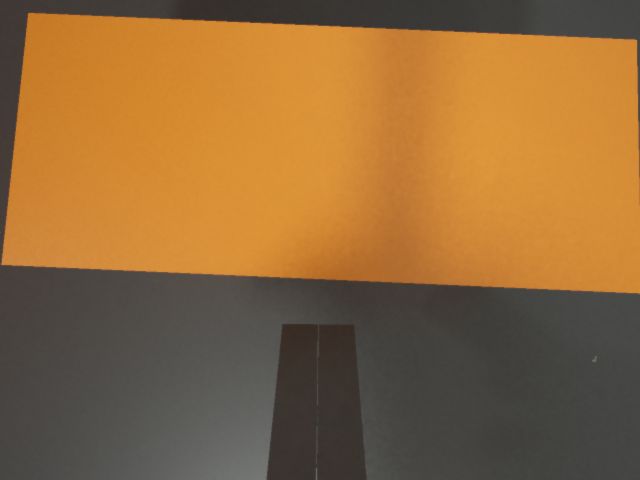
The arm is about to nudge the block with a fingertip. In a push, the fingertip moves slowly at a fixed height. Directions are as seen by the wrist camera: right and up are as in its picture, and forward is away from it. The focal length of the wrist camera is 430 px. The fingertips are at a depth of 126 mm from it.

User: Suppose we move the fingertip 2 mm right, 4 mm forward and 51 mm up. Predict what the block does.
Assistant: It slides along with almost no turn.
